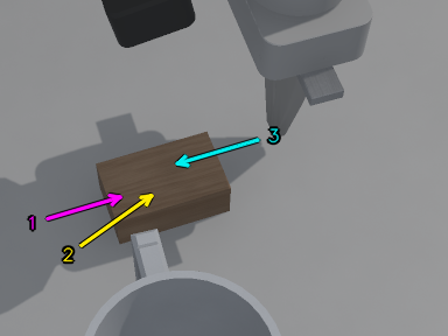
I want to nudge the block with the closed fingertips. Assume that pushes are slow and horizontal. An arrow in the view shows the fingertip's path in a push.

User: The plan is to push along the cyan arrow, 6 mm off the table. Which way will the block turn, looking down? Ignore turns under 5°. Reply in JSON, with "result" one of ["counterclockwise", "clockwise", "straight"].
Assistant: {"result": "counterclockwise"}

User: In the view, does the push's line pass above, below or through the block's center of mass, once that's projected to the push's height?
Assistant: Above it

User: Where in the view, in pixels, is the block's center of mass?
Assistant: (163, 187)

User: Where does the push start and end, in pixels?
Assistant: From (257, 140) to (177, 163)
